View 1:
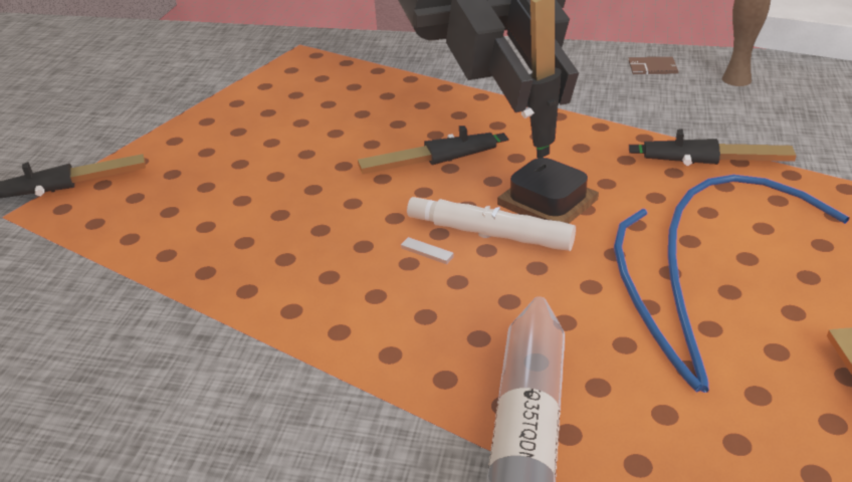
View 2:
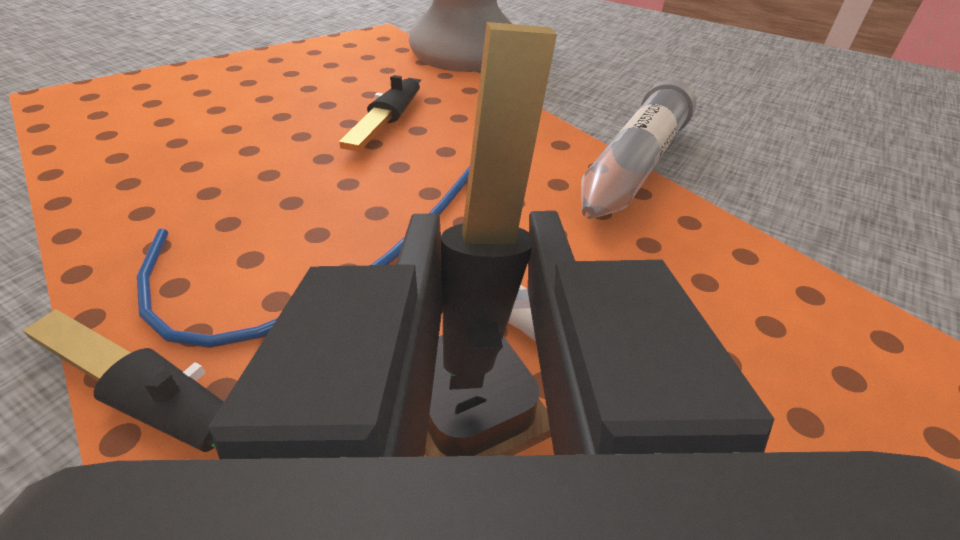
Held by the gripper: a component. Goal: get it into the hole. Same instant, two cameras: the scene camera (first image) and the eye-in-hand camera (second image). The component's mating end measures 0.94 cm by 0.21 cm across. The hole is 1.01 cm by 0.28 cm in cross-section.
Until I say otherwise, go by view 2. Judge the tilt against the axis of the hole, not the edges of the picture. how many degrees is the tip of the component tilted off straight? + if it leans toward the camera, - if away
+3°
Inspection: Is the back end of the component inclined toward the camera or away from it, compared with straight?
The back end is inclined 3° away from the camera.
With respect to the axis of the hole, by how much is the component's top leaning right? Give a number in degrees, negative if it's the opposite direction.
4
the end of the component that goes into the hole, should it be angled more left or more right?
right
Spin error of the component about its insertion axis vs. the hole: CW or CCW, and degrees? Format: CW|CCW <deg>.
CW 19
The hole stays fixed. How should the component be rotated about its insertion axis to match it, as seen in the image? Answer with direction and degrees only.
counterclockwise 19 degrees
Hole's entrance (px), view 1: (541, 168)
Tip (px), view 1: (544, 155)
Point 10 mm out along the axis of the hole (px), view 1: (542, 152)
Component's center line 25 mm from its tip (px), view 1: (543, 117)
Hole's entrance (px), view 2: (469, 403)
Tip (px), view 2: (465, 386)
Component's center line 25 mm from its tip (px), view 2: (475, 322)
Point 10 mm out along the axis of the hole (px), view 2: (470, 382)
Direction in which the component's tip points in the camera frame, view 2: [-0.11, 0.77, 0.63]
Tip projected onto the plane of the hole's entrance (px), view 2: (464, 402)
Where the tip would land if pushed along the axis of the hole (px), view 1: (543, 167)
